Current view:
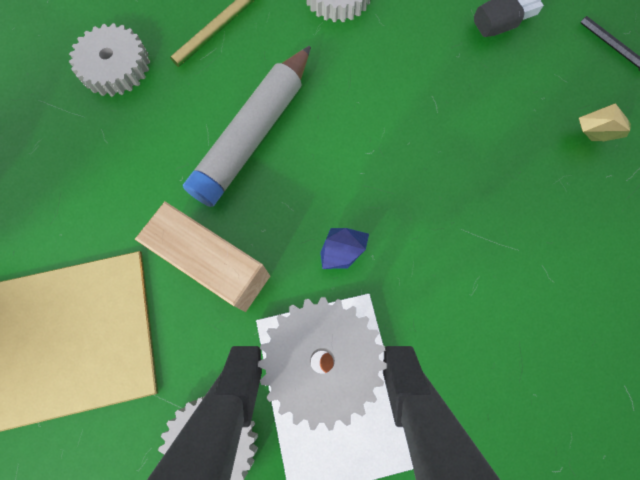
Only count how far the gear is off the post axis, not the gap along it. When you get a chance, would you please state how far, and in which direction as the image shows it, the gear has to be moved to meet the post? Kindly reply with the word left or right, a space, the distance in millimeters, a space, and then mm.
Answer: right 2.8 mm
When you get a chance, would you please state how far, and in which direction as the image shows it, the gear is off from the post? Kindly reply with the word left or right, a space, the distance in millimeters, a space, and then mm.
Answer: left 2.8 mm
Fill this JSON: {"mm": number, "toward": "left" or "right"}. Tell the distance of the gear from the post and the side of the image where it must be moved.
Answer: {"mm": 2.8, "toward": "right"}
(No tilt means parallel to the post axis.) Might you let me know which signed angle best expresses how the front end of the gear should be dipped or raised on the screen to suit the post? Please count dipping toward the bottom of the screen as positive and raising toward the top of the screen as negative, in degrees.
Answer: -5°
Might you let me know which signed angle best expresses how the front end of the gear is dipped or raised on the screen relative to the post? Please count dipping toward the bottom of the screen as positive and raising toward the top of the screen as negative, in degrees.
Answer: +5°
